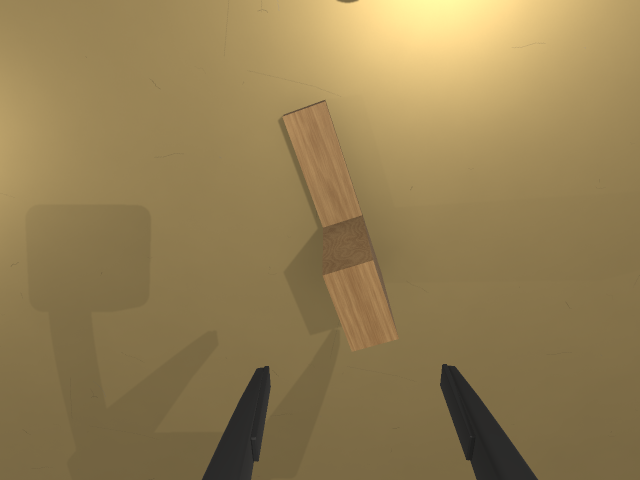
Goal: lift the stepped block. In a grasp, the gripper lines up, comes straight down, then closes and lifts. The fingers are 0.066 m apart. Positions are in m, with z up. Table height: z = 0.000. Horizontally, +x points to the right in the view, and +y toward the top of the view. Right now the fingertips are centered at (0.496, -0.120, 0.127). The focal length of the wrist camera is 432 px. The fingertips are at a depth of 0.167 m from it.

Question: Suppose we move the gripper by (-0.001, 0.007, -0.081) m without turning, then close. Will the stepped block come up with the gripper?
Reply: Yes

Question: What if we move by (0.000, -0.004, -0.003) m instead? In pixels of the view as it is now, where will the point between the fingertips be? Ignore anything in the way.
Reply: (354, 378)
